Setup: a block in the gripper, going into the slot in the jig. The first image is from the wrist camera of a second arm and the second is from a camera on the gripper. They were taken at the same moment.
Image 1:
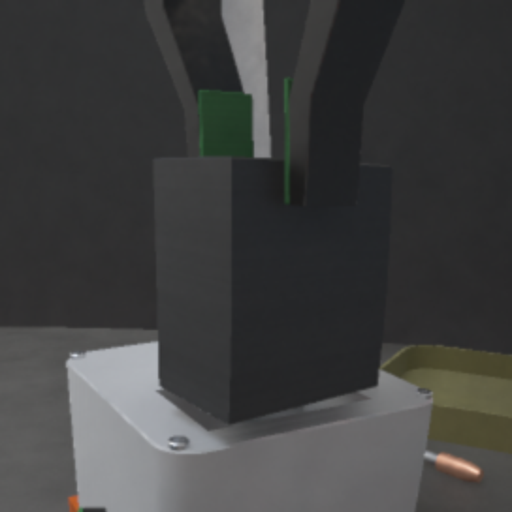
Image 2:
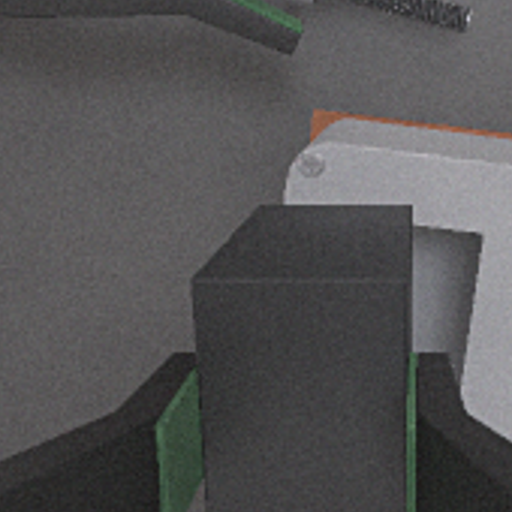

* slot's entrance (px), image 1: (263, 394)
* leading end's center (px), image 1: (271, 386)
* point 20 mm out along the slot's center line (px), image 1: (265, 332)
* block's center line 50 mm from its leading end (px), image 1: (276, 212)
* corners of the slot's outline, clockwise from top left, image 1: (155, 390), (305, 366), (371, 399), (207, 431)
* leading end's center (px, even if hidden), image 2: (339, 322)
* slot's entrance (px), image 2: (391, 341)
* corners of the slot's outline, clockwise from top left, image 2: (328, 214), (484, 233), (450, 460), (304, 444)
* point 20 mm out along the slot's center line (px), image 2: (389, 371)
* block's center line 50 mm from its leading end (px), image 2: (314, 408)
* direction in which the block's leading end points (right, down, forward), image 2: [0.00, -0.25, 0.97]
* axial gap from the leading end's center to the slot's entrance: 7.5 mm
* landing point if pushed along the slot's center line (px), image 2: (341, 313)
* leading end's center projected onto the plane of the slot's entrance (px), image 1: (270, 410)
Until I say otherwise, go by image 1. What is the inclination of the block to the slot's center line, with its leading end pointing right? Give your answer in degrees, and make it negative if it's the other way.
-1
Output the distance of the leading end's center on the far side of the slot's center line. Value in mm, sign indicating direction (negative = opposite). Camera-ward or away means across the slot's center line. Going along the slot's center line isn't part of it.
-13.8
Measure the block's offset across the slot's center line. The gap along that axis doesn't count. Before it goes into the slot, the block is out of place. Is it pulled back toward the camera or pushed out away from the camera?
Pulled back
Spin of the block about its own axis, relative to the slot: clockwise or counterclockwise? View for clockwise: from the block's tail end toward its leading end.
counterclockwise
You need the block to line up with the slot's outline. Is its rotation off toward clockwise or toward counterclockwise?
It's off toward counterclockwise.
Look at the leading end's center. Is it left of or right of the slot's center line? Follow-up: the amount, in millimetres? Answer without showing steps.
right, 2.2 mm
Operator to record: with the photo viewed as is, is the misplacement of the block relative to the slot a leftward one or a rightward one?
Rightward
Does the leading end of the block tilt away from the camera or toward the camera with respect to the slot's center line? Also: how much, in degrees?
0°
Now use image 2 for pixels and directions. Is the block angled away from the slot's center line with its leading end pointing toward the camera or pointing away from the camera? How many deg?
0°
